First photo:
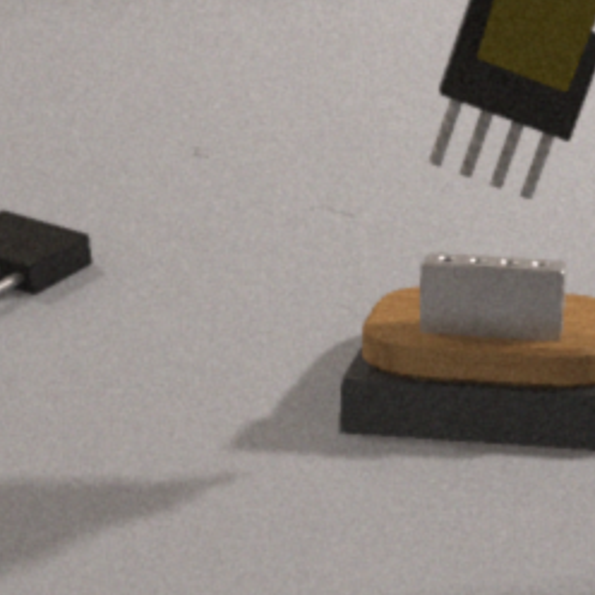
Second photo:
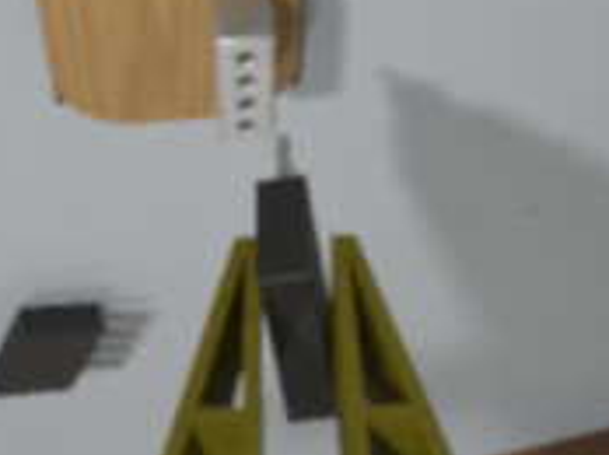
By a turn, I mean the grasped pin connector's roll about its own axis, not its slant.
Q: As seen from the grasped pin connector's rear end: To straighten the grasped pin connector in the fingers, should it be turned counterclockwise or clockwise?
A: clockwise
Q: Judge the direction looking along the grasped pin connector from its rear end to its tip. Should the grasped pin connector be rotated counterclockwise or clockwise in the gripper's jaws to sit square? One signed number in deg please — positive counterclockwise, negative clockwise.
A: -9
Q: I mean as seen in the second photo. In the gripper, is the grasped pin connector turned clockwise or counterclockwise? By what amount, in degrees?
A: counterclockwise, 9°
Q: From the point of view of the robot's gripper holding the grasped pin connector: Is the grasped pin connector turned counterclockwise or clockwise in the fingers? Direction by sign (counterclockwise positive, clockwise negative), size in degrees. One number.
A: 9
